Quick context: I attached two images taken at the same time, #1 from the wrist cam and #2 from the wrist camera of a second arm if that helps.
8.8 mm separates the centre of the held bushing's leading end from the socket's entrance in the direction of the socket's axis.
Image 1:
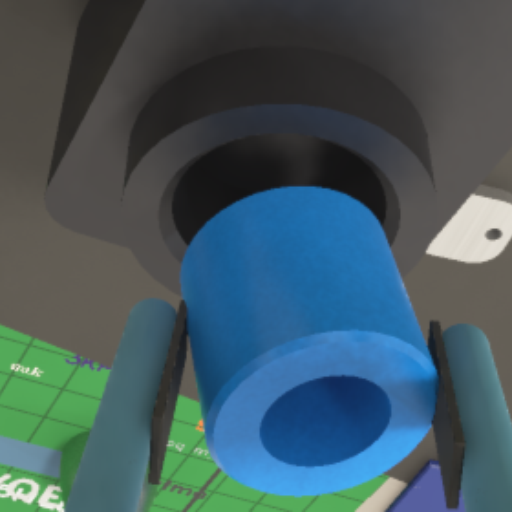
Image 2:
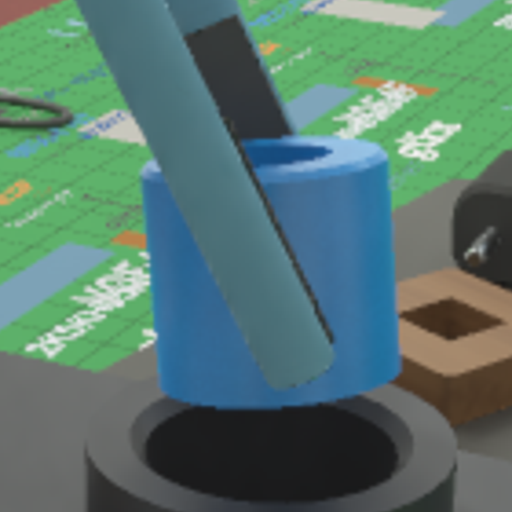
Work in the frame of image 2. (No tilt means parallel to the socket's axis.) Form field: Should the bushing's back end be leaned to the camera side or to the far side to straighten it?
The back end should be leaned 10° to the camera side.

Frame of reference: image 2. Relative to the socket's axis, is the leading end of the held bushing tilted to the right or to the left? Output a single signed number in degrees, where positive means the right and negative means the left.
6

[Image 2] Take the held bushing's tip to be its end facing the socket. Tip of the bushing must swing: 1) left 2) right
1

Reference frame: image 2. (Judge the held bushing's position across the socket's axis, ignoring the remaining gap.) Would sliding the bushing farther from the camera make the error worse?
Yes

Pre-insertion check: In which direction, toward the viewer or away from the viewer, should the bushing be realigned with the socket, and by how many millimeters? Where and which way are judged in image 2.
Toward the viewer, 0.8 mm
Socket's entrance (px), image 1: (279, 220)
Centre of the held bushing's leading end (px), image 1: (284, 267)
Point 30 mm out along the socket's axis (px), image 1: (281, 385)
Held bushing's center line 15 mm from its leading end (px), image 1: (304, 342)
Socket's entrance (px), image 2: (272, 437)
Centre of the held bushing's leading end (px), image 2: (280, 374)
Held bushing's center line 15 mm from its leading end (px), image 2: (271, 263)
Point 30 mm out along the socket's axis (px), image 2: (280, 225)
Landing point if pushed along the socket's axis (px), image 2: (277, 434)
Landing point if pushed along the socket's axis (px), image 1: (284, 223)

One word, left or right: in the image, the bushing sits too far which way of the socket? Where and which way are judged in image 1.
right

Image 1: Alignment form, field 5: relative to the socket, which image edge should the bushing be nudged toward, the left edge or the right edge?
Left edge

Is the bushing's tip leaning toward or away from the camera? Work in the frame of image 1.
It's leaning away from the camera.

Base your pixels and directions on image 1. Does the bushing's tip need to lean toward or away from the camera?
It needs to lean toward the camera.
